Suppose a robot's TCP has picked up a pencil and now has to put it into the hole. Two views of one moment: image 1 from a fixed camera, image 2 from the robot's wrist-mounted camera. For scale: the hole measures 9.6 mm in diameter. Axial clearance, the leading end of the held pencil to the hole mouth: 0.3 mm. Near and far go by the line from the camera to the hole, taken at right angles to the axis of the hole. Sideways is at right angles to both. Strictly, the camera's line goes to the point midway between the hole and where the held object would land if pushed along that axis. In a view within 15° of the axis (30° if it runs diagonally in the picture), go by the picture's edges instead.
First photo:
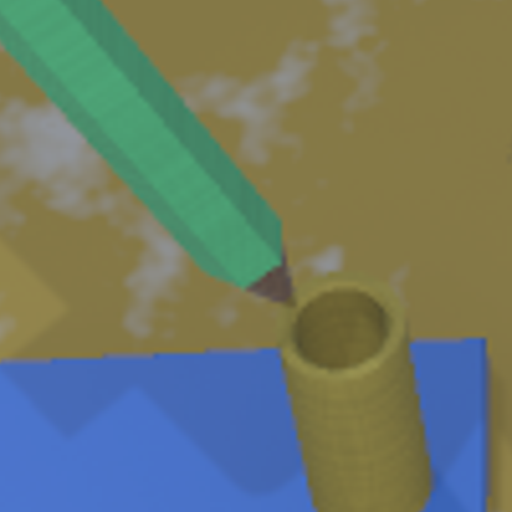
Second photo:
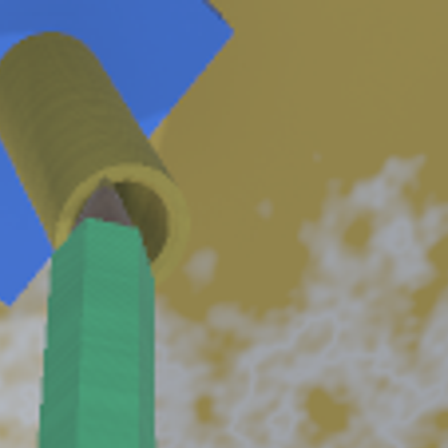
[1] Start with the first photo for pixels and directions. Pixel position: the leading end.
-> [292, 304]

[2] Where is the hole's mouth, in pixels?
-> [340, 325]

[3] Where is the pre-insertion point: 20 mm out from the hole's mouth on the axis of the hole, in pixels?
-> [320, 222]

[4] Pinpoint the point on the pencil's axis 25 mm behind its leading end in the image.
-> [217, 217]

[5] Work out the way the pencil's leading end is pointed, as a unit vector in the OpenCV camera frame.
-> [0.11, 0.44, 0.89]

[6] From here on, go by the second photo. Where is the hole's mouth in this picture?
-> [123, 233]

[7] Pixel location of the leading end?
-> [105, 181]

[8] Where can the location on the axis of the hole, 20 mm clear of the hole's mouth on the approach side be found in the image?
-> [178, 333]

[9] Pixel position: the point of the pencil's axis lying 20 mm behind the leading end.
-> [102, 284]

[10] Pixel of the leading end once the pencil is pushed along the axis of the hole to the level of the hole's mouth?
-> [104, 180]

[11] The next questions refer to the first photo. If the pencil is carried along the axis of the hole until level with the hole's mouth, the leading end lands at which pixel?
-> [292, 305]

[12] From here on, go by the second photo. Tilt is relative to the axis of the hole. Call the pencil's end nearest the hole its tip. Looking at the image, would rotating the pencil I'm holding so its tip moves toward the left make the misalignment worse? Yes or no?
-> No

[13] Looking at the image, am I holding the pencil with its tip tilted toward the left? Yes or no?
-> No

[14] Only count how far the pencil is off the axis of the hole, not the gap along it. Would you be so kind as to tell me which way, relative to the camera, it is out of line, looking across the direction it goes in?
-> Toward the camera

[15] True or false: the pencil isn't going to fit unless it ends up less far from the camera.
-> False

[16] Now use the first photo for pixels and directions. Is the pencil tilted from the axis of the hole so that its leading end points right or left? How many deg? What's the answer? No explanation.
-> 12.2° right

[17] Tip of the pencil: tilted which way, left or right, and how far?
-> 12.2° to the right

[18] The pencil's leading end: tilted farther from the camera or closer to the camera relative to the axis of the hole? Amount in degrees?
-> 8.0° farther
